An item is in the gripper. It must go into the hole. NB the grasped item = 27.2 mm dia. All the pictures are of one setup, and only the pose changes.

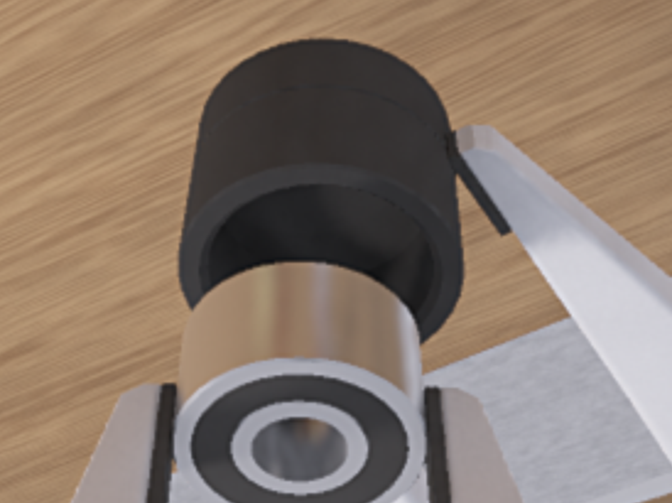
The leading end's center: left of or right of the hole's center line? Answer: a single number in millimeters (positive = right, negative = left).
-2

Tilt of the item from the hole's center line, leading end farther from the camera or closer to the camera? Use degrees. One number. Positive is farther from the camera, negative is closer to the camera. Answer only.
0.4

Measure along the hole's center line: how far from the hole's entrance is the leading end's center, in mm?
11 mm

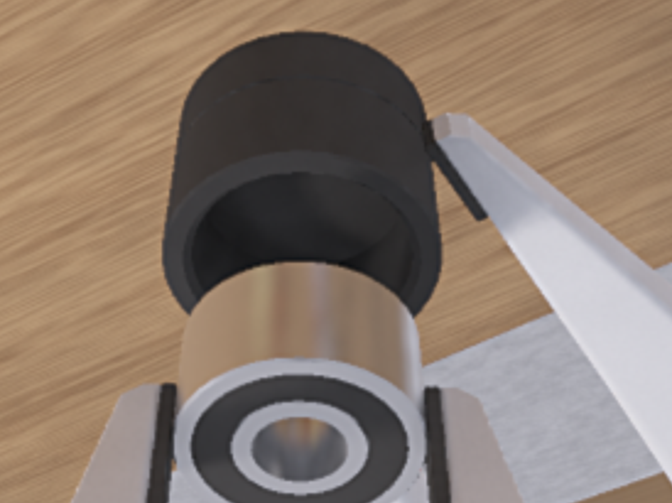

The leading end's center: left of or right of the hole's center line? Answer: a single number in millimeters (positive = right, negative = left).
0

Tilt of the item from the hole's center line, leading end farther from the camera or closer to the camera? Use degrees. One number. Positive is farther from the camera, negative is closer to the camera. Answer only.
0.0

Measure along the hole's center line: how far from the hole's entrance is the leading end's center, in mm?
14 mm

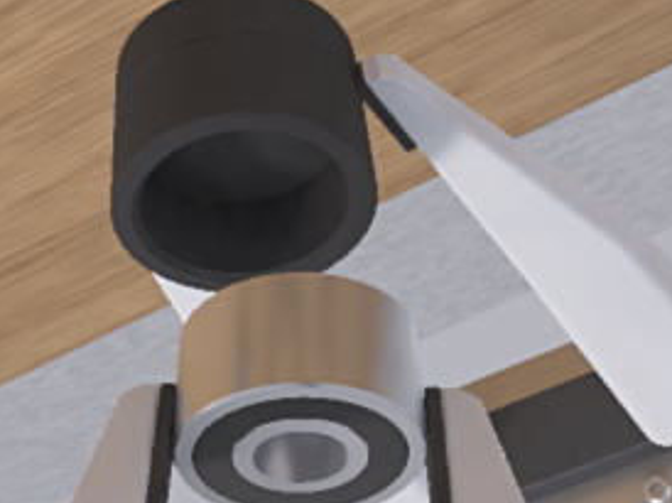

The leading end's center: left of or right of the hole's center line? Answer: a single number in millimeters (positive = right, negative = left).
5

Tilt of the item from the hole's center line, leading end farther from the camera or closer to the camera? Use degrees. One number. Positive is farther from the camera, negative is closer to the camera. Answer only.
-1.5

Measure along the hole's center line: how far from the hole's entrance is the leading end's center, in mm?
24 mm

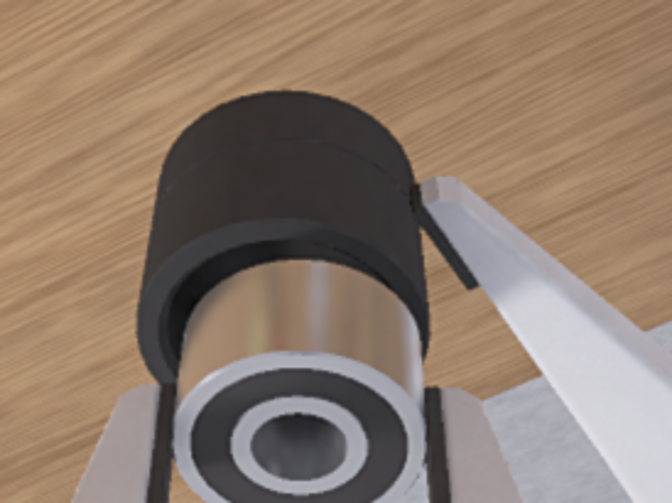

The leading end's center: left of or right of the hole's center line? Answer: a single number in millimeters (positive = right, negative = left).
2

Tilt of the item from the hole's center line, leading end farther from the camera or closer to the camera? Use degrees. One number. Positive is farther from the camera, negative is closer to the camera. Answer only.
0.2

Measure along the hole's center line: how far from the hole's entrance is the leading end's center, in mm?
4 mm

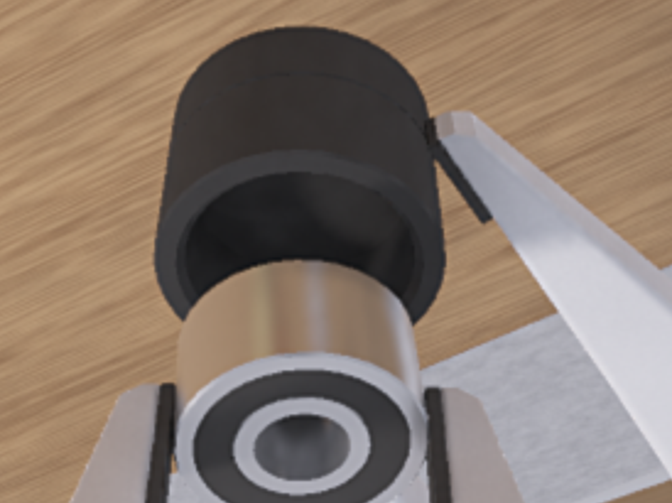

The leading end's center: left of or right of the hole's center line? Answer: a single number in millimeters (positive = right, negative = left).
0

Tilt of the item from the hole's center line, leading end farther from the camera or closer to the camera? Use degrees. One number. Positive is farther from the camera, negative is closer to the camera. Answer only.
1.8

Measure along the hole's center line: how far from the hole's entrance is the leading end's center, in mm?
9 mm

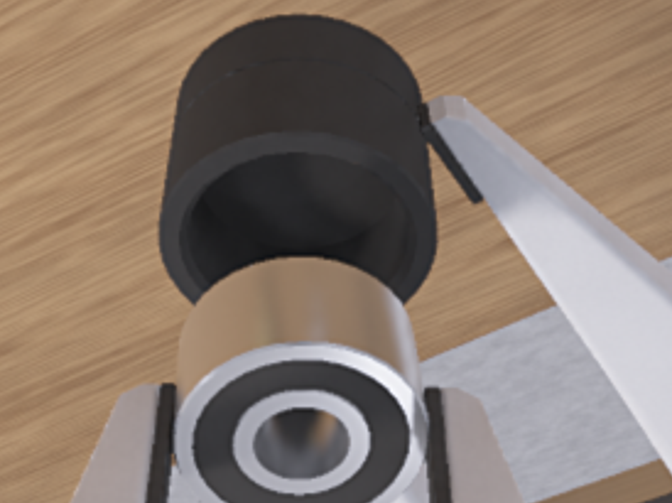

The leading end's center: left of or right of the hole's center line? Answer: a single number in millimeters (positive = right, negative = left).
0

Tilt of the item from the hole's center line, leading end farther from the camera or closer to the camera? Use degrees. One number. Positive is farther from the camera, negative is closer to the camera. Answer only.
5.7

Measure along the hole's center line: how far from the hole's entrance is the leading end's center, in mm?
15 mm

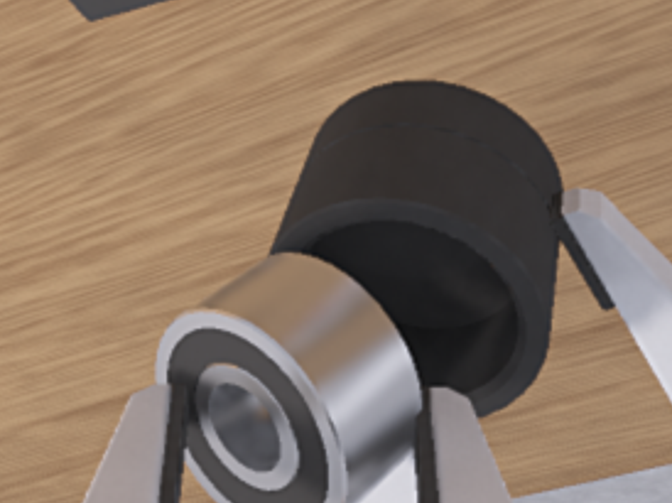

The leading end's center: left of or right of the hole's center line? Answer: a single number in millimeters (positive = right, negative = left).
-7

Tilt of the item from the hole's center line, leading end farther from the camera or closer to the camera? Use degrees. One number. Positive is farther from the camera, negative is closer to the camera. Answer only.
1.3

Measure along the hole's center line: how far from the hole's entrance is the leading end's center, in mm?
9 mm

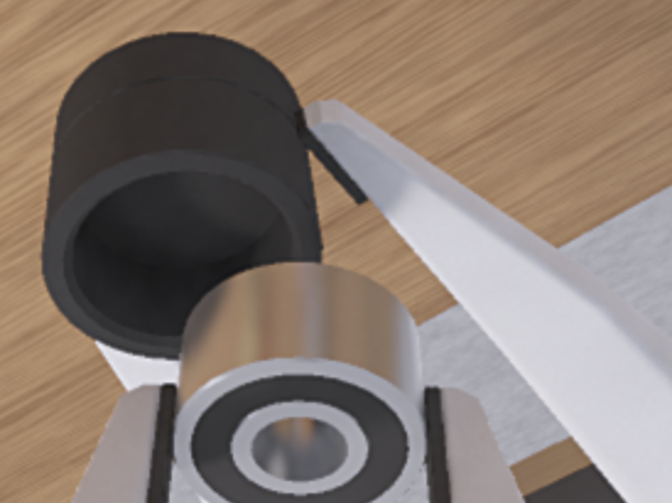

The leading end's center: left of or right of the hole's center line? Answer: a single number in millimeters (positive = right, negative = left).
13

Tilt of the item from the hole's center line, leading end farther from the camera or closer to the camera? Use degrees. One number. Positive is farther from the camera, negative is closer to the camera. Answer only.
-0.3

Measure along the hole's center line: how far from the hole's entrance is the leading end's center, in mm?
15 mm
